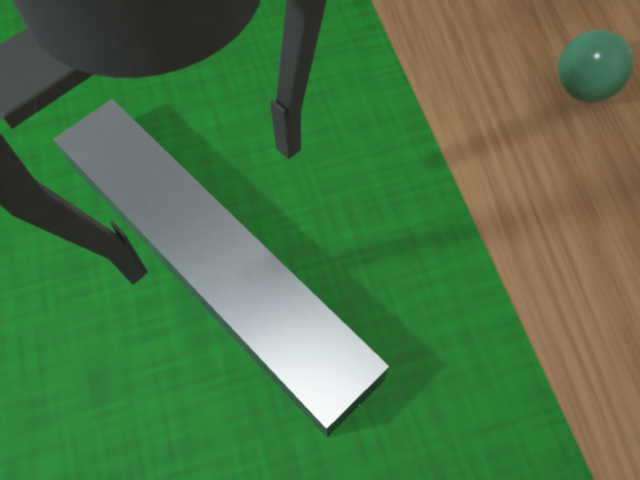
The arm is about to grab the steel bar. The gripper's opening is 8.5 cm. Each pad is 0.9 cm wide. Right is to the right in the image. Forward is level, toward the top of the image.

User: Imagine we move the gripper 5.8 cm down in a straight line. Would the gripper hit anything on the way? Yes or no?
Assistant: No
